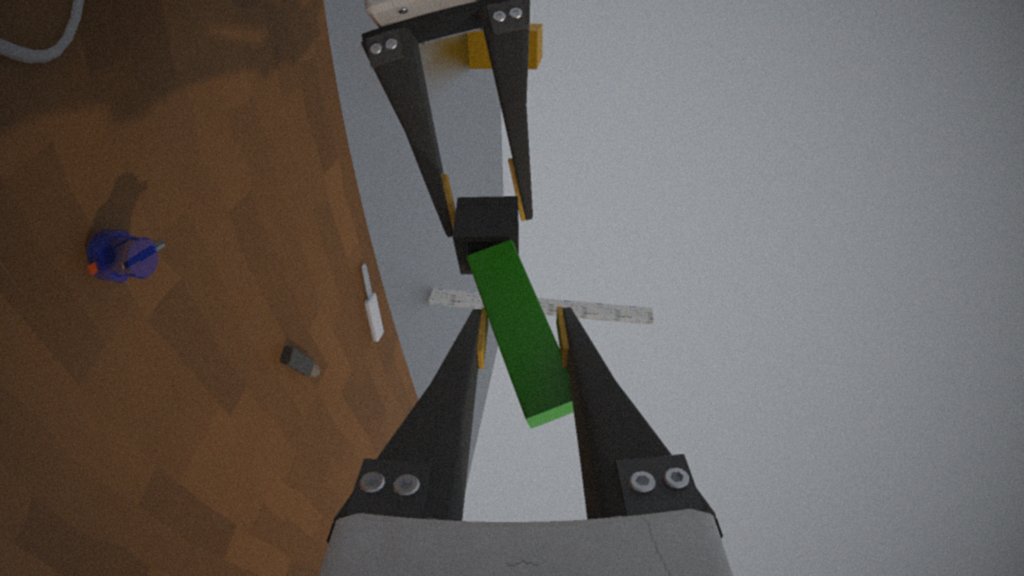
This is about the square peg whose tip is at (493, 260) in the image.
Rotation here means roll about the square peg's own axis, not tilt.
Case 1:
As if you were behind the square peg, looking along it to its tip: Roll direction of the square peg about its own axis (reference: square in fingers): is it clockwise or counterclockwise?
Counterclockwise
